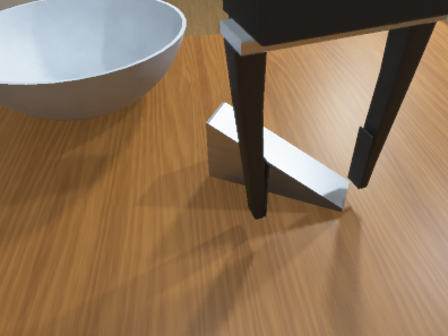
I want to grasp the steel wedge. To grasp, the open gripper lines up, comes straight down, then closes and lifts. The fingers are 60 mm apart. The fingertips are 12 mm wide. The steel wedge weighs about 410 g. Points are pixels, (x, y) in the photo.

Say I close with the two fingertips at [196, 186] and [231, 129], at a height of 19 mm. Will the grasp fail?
No.
